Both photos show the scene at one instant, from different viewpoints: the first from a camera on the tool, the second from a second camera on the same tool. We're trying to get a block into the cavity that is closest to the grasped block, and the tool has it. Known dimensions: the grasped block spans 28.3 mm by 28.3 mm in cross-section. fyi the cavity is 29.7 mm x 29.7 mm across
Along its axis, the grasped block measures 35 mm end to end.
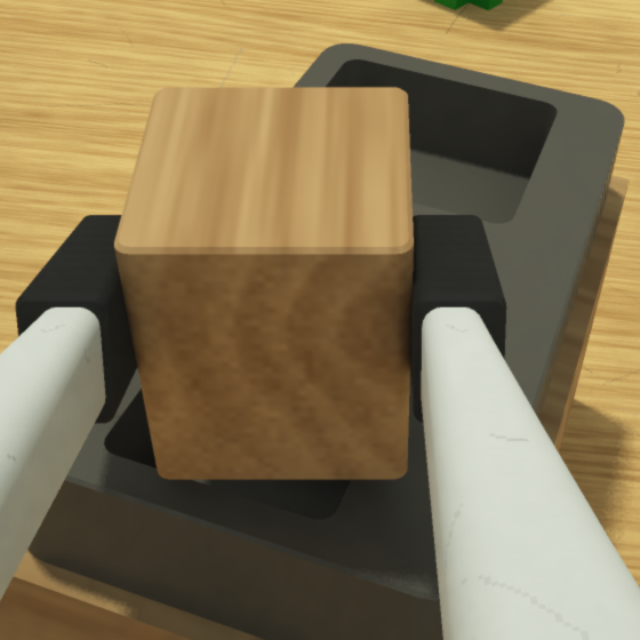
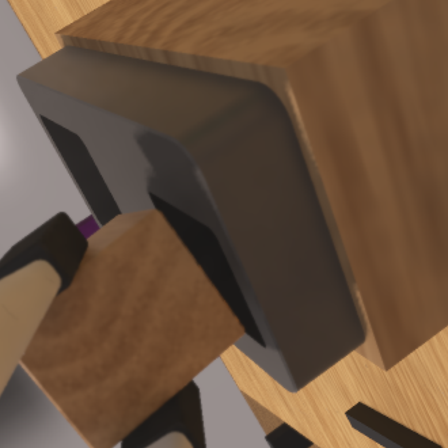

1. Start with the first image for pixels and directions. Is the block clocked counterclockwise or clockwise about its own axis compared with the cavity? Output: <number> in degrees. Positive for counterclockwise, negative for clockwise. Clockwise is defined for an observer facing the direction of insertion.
19
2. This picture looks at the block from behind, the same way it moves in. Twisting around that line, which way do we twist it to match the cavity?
Clockwise.
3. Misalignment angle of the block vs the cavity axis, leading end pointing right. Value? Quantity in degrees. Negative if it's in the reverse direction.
5
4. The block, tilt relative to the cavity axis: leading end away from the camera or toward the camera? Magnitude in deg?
away, 3°
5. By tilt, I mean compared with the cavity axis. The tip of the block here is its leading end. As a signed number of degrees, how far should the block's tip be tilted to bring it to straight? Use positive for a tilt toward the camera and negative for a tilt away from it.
+3°
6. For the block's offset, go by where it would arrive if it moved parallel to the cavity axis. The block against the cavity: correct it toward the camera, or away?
away
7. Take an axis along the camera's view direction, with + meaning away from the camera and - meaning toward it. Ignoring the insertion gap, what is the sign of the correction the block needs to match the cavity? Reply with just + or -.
+
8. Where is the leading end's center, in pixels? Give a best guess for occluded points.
(289, 388)
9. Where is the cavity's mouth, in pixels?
(261, 401)
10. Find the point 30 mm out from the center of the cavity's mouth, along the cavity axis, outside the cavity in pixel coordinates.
(266, 209)
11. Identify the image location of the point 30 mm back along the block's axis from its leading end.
(275, 194)
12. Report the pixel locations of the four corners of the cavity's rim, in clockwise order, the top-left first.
(204, 301), (407, 359), (330, 524), (96, 449)
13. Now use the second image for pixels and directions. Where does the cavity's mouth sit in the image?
(205, 268)
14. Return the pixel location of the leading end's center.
(178, 269)
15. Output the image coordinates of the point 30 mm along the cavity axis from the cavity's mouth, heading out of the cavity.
(81, 352)
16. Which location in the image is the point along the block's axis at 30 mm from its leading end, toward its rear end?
(58, 367)
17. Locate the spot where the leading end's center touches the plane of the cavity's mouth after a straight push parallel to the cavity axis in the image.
(201, 254)
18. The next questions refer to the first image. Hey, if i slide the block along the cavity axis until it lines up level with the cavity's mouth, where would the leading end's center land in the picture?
(287, 419)
